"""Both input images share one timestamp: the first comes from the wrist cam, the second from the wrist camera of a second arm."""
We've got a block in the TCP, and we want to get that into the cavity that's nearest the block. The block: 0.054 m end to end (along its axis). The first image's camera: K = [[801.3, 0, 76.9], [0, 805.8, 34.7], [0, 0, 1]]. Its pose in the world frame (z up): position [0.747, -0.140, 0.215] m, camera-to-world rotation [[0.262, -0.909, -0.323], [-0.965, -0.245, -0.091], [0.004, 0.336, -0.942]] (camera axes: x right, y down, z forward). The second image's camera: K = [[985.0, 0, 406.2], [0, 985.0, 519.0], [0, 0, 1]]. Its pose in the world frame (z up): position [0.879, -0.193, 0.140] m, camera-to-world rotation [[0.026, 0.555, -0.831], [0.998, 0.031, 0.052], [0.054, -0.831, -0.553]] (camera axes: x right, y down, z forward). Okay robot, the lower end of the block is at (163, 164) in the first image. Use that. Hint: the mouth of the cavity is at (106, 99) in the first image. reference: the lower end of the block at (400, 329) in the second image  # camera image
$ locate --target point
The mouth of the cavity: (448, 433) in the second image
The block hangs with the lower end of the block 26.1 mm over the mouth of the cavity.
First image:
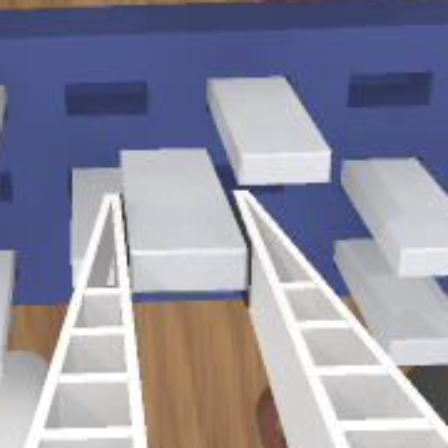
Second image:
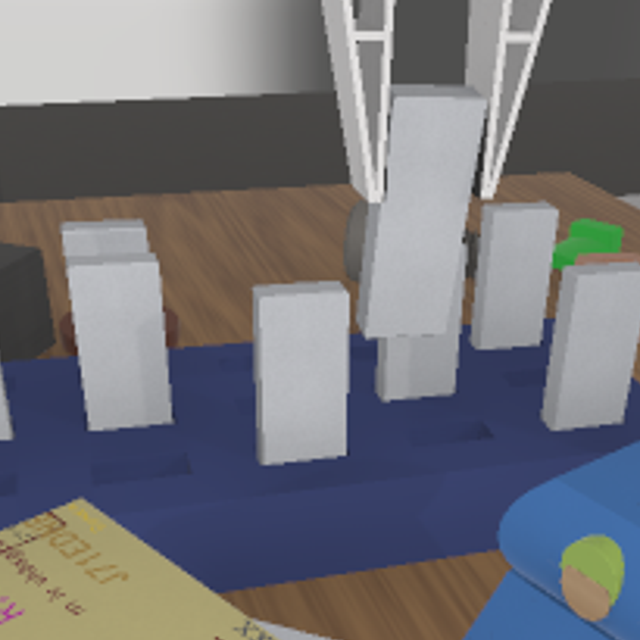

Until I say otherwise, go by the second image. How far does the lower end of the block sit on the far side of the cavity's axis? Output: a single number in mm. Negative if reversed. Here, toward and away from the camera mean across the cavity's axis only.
0
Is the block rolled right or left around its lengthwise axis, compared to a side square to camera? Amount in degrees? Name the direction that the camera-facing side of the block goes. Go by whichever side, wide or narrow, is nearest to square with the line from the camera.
22° right
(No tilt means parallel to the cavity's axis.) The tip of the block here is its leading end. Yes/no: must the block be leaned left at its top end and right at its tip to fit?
yes
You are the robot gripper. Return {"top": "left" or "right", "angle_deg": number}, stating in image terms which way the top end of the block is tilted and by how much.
{"top": "right", "angle_deg": 5}
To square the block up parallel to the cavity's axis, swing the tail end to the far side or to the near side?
Far side
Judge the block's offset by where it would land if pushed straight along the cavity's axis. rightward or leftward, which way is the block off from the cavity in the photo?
leftward
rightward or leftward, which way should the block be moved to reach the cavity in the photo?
rightward
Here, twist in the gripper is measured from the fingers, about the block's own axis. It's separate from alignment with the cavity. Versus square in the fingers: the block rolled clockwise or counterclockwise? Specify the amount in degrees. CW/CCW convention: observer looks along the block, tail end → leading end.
0°
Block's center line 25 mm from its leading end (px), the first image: (173, 205)
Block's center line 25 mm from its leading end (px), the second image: (415, 228)
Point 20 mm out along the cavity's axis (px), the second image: (454, 358)
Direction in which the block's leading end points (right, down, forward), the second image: [-0.13, 0.73, 0.67]
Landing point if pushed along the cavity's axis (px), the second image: (394, 428)
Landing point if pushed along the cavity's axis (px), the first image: (152, 115)
